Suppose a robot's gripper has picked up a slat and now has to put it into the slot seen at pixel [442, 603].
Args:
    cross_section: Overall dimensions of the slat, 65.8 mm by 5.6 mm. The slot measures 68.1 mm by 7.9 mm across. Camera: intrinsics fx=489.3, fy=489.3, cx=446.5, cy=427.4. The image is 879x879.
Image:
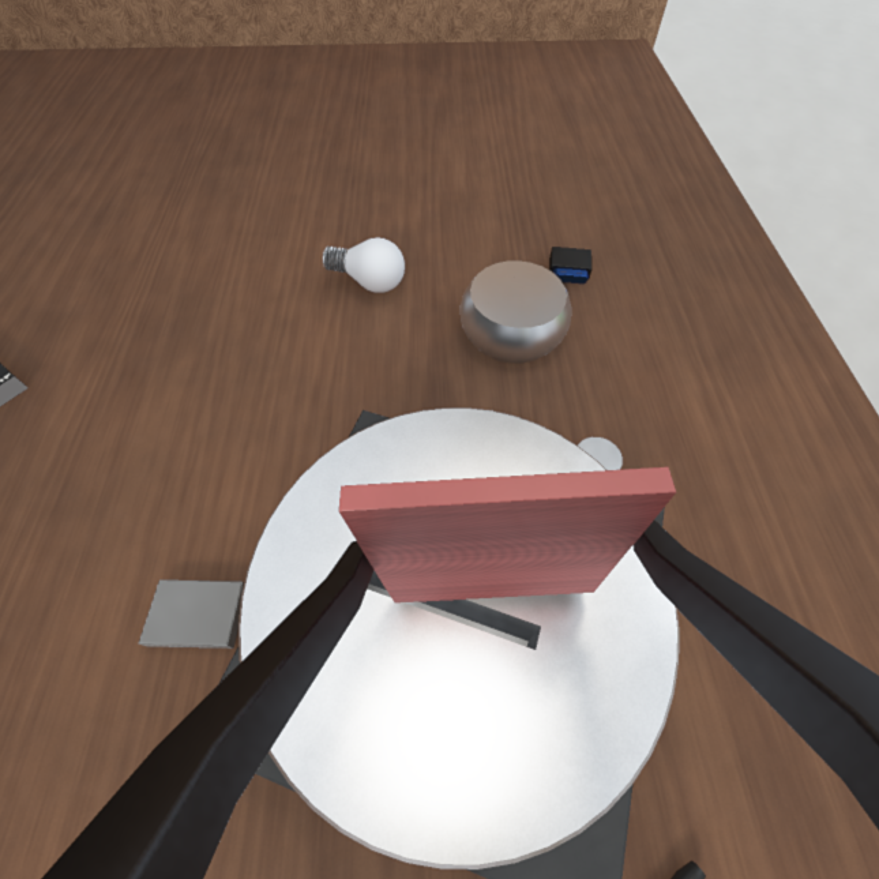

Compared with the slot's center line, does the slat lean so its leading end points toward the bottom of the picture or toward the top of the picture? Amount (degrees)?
0 degrees

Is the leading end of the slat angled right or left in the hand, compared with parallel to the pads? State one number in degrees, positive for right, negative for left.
-4

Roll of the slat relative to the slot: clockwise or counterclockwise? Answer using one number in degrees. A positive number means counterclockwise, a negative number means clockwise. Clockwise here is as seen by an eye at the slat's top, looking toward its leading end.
+21

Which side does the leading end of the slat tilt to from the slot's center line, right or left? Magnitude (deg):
3 degrees right

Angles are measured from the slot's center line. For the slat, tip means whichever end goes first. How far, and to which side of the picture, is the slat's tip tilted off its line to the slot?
3° to the right

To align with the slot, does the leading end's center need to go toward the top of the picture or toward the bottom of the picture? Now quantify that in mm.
2.8 mm down

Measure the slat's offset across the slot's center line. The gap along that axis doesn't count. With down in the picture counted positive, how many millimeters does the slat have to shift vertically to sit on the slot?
2.8 mm

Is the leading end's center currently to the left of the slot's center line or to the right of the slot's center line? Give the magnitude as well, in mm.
17.0 mm right
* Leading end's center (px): (493, 589)
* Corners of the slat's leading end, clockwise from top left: (394, 585), (590, 575), (593, 592), (394, 603)

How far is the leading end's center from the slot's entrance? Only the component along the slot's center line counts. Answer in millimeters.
Unclear when looking along the axis: probably 0 to 18 mm. A look from the side would help.
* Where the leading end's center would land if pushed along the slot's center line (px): (491, 595)
